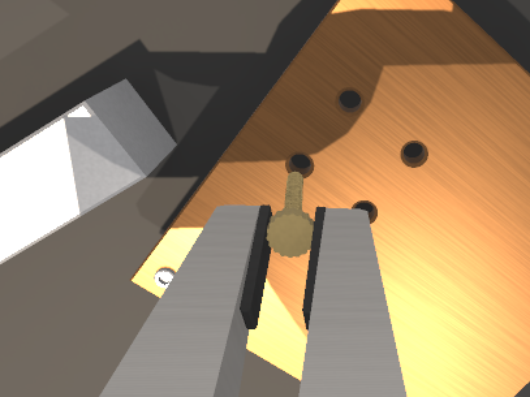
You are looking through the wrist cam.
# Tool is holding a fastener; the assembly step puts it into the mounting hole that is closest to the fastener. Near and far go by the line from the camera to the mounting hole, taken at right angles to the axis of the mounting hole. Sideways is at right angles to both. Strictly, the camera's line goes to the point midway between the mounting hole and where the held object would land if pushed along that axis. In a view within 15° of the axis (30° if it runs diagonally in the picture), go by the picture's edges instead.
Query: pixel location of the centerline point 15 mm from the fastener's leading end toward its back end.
(293, 207)

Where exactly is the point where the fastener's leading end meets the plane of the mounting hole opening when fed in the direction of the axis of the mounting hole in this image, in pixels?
(299, 163)

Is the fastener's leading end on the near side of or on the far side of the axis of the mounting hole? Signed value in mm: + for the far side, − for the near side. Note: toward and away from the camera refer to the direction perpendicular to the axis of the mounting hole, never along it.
-0.4

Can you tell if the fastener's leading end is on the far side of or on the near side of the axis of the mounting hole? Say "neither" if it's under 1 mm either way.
neither

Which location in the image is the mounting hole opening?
(299, 165)

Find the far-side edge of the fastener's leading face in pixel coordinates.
(293, 185)

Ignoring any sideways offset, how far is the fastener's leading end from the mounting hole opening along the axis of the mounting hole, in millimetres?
9.6 mm

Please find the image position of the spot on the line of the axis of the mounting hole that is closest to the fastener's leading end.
(295, 180)

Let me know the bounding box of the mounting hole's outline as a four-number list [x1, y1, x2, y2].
[288, 154, 310, 175]

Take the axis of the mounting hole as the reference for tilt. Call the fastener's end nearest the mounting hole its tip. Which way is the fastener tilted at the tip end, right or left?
Left

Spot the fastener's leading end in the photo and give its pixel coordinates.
(295, 178)

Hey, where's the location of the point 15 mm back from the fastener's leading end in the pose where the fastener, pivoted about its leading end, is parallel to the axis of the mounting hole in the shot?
(286, 207)

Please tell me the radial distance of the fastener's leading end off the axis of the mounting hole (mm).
0.4 mm
